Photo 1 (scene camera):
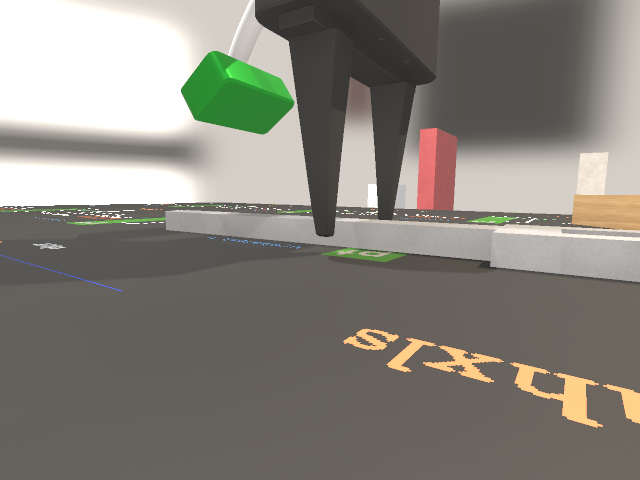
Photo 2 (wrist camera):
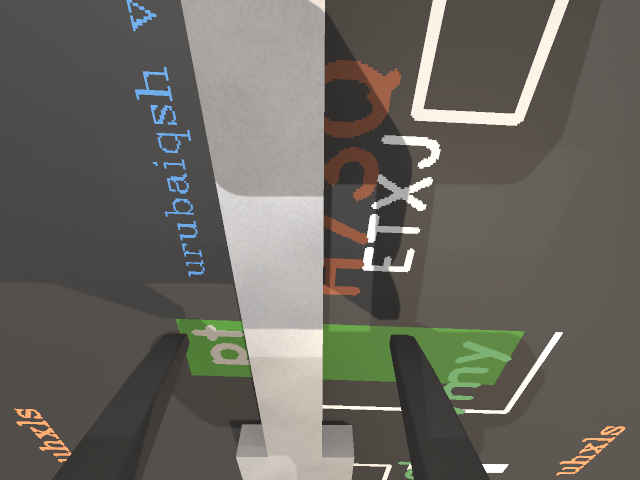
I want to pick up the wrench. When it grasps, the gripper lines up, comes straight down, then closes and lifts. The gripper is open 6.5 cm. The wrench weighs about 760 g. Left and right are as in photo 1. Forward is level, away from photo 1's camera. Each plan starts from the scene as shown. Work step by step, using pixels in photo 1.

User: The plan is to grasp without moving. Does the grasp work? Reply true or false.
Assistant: Open fingertips: [329, 235] and [382, 226]
Their height above the table: 0.8 cm
Way in: clear.
The fingers overlap it by 0.6 cm from their tips.
Width at the pads: 2.2 cm
Once gripped, the pads press on it head-on.
Weight: about 760 g
Center of mass: [354, 232], 0.3 cm horizontally from the middle of where it's gripped
The pads can hold that.
Answer: true

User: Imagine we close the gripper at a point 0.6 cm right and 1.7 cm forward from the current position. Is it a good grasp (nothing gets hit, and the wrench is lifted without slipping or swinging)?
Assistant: Open fingertips: [340, 232] and [388, 224]
Their height above the table: 0.8 cm
Way in: clear.
The fingers overlap it by 0.6 cm from their tips.
Width at the pads: 2.2 cm
Once gripped, the pads press on it head-on.
Weight: about 760 g
Center of mass: [354, 232], 0.2 cm horizontally from the middle of where it's gripped
The pads can hold that.
Answer: Yes.
